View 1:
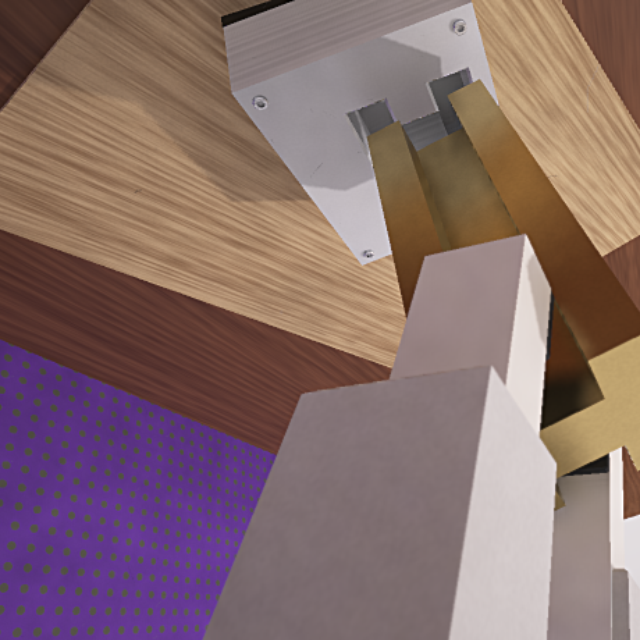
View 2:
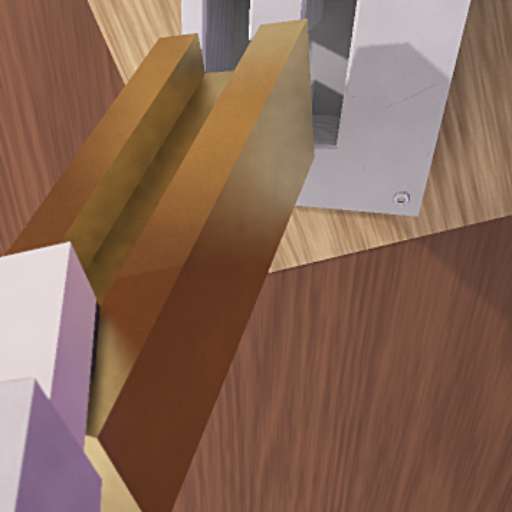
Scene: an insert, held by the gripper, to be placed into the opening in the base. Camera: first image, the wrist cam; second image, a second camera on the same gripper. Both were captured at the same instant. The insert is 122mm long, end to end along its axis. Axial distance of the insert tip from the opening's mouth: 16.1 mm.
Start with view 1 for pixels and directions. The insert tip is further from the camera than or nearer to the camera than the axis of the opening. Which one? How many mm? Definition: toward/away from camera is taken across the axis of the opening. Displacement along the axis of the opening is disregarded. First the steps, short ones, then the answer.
View 1: tip at (450, 161), opening at (427, 141)
View 2: tip at (238, 98), opening at (271, 73)
Let g be the gap along the axis, d the offset away from view 1's camera, and s the offset to the right in view 1
s ≈ 5.1 mm
In view 1 it looks 8.4 mm out along the axis: 0.65 g + 0.76 d - 0.01 s = 8.4
In view 2 it looks 10.2 mm out along the axis: 0.32 g - 0.71 d + 0.62 s = 10.2
Solving: g = 16.1 mm, d = -2.7 mm
=> nearer, 2.7 mm

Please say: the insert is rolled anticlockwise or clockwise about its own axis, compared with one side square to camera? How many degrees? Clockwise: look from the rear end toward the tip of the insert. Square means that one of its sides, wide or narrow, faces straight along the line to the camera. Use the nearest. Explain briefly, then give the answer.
Across its tip, its midline runs from (398, 187) to (503, 134)
Square to the camera, that would run from (396, 184) to (504, 137)
So it's rolled about 3° anticlockwise
=> anticlockwise, 3°

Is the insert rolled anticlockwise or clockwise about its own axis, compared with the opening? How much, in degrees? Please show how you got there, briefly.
Across its tip, its midline runs from (398, 187) to (503, 134)
Matched to the opening, that would run from (395, 183) to (505, 139)
So it's rolled about 5° anticlockwise
=> anticlockwise, 5°

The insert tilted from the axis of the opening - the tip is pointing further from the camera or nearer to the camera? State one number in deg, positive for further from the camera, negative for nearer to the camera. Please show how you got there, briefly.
If it were straight, the insert would be seen about 43° from end-on
It's seen about 27° from end-on
Its rear end leans 43 - 27 = 16° nearer to the camera, so its tip points further from the camera
=> 16

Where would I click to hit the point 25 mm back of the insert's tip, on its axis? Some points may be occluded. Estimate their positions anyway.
(466, 196)

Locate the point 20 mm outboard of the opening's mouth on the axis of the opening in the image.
(441, 179)

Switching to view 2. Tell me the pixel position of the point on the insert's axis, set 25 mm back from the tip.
(209, 152)

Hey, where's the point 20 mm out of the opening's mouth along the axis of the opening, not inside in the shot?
(253, 93)

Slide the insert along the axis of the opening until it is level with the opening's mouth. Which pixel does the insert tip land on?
(254, 82)

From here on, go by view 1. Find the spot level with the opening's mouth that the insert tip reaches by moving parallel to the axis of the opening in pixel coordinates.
(438, 130)

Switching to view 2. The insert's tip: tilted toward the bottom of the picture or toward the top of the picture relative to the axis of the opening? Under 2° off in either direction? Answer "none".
up

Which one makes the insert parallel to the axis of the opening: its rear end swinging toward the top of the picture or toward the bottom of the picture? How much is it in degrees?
up, 16°
